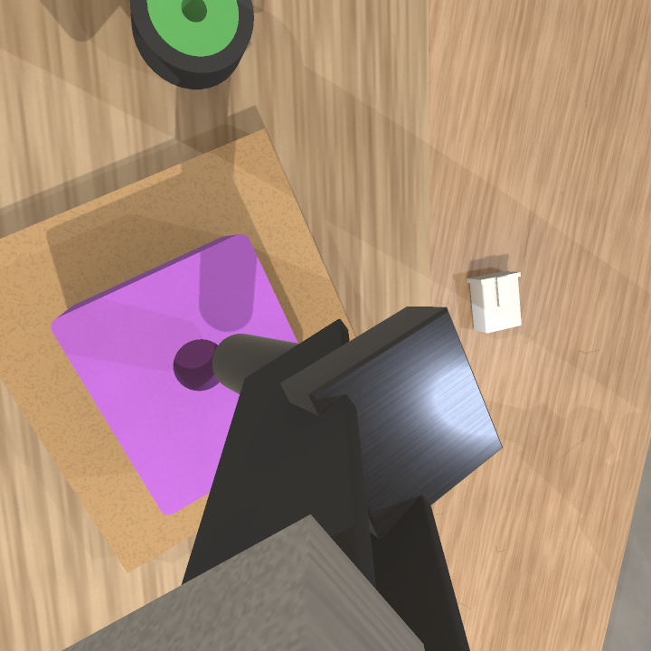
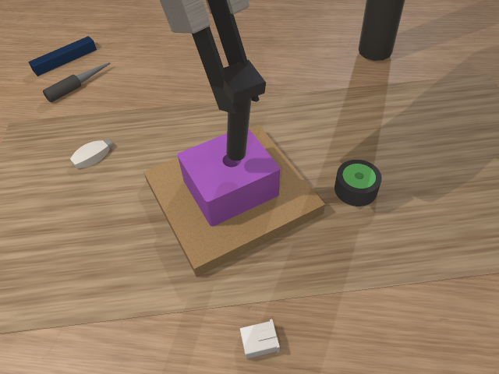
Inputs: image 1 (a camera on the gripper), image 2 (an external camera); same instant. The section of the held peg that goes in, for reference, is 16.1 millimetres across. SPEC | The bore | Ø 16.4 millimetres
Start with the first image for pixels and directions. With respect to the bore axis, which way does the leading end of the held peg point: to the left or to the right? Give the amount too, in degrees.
7° left

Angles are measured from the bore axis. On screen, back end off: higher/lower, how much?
Higher, 5°

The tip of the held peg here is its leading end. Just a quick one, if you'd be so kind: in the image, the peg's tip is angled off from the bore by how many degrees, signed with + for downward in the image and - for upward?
+5°

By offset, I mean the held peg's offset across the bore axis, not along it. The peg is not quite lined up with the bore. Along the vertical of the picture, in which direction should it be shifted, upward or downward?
Downward

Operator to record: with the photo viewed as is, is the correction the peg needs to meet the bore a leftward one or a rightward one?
Leftward

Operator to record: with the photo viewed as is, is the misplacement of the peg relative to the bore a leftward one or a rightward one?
Rightward
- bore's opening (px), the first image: [200, 365]
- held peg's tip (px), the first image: [240, 362]
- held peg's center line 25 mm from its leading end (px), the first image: [270, 372]
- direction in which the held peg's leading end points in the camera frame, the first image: [-0.43, -0.04, 0.90]
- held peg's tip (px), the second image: [236, 152]
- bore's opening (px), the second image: [231, 159]
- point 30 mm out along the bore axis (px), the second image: [229, 135]
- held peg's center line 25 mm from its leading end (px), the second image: [237, 133]
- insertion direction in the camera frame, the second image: [0.03, 0.63, 0.77]
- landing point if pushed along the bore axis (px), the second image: [237, 167]
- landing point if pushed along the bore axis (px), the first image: [230, 350]

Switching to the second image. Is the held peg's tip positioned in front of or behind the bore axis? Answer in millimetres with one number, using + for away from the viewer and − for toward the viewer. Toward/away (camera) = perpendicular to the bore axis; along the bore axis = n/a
-10

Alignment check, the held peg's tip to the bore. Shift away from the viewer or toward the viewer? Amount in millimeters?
10 mm away
